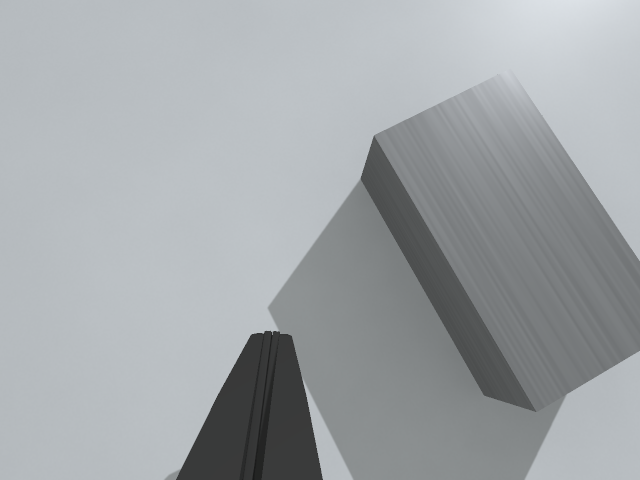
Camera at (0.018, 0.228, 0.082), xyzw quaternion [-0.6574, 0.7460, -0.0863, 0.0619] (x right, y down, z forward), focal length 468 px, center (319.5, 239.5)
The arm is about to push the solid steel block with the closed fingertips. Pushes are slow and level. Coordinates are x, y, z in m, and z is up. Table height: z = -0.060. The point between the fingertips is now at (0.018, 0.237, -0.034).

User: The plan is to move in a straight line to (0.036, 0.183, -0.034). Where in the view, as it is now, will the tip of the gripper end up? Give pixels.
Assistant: (477, 247)

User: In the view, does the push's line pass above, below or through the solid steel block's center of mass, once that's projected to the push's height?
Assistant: Through it

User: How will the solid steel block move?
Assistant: It slides along with almost no turn.

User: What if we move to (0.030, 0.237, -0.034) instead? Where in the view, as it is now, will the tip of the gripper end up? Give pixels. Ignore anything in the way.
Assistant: (267, 298)

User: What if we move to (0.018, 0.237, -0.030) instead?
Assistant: (271, 348)

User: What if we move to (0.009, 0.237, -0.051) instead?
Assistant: (280, 377)
